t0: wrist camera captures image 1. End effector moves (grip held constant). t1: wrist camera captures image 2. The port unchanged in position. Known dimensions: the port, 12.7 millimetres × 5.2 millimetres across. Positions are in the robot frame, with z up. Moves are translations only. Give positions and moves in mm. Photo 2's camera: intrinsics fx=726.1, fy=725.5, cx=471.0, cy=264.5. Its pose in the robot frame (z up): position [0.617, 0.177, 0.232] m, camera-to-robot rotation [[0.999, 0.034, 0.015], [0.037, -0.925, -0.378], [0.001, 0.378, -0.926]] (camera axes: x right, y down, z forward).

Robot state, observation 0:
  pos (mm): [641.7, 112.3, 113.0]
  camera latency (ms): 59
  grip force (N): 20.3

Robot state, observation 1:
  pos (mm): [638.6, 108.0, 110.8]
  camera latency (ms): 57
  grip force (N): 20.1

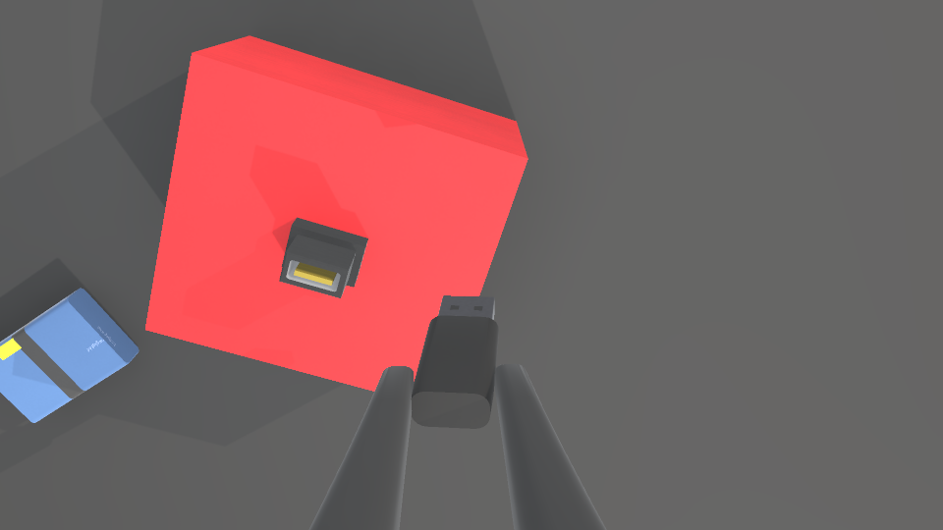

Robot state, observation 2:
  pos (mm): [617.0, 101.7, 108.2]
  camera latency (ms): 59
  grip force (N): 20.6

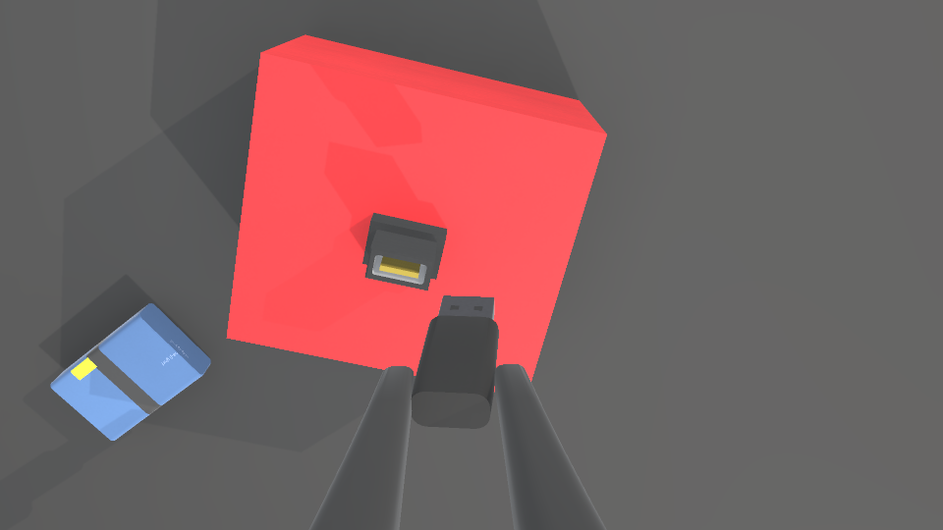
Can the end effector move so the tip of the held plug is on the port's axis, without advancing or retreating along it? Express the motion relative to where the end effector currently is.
[-16.9, 3.9, 0.0]
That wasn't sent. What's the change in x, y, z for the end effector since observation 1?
[-21.6, -6.3, -2.6]
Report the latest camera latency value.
59 ms
